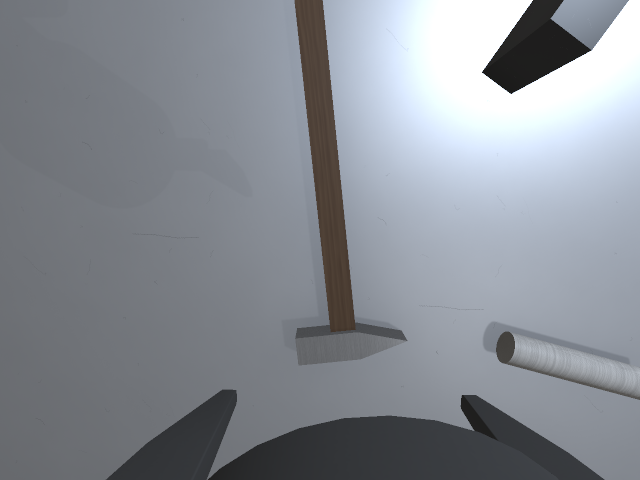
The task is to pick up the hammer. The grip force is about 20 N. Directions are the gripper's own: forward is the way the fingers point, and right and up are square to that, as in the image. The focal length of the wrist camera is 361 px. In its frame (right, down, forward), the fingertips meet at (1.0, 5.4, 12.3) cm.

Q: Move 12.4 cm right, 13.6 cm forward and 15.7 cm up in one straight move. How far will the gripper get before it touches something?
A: All the way

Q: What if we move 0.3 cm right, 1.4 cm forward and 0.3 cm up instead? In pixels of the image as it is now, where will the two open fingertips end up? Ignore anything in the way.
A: (252, 367) and (454, 372)

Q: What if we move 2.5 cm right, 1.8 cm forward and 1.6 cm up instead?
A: (312, 331) and (512, 335)

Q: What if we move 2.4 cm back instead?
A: (215, 445) and (495, 452)

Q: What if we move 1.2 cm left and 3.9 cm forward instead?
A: (230, 347) and (400, 351)

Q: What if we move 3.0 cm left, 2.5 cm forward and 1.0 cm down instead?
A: (178, 383) and (362, 387)

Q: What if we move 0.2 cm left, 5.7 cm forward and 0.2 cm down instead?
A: (260, 337) and (413, 340)

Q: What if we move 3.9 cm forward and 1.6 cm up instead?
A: (257, 314) and (429, 317)
